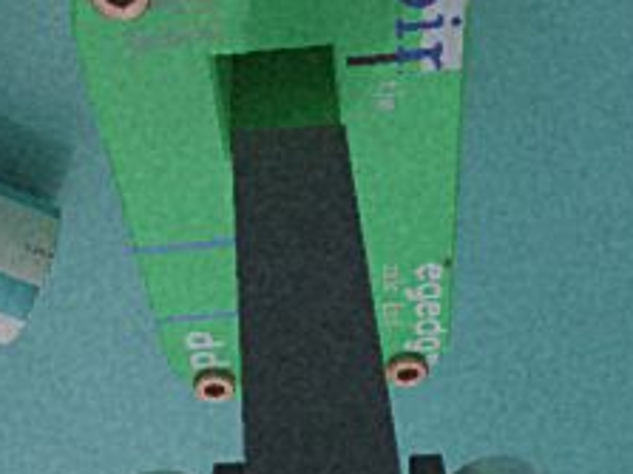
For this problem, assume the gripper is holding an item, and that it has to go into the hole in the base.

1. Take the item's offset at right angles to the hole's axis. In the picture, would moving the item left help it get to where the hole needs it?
Yes
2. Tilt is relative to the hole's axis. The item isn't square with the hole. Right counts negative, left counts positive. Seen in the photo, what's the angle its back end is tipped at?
-2°
